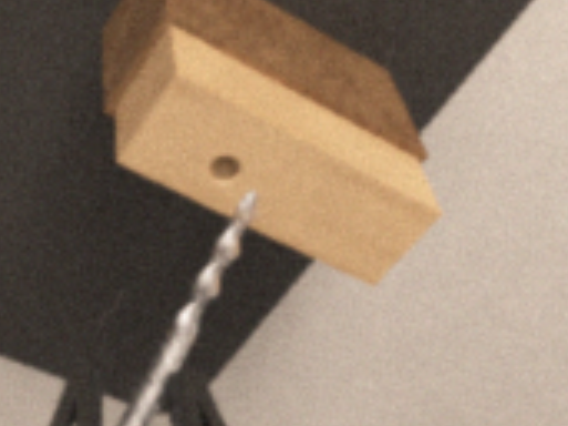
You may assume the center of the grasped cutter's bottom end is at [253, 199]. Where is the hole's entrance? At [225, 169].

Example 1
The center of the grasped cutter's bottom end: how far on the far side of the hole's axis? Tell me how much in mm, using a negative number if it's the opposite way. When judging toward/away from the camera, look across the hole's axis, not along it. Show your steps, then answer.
Leading end at [253, 199], hole at [225, 169]
Gap along the axis ≈ 7.6 mm
Pushed straight in, it lands at [248, 178]
Its miss has a component of 13.5 px away from the camera
Scale that way ≈ 4.23 px/mm
Offset = 13.5 / 4.23 = 3.2 mm
Answer: 3.2

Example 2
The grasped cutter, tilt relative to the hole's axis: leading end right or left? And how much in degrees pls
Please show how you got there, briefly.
Leading end at [253, 199]
50 mm back along its center line: [157, 380]
If it were straight, that would be at [292, 380]
The difference has a component of 133.0 px left
At about 6.34 px/mm, that's 133.0 / 6.34 = 21.0 mm
Its rear end leans asin(21.0 / 50) = 25° that way, so its leading end points right
Answer: 25° right

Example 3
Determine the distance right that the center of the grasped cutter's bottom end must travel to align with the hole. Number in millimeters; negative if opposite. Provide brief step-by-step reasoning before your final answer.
Leading end at [253, 199], hole at [225, 169]
Gap along the axis ≈ 7.6 mm
Pushed straight in, it lands at [248, 178]
Its miss has a component of 21.4 px right
Scale that way ≈ 5.11 px/mm
Offset = 21.4 / 5.11 = 4.2 mm
Answer: -4.2

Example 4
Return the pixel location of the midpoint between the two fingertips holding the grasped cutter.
[135, 378]

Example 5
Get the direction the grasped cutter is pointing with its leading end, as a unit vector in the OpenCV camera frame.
[0.42, -0.65, 0.63]

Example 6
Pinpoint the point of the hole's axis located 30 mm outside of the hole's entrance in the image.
[242, 262]
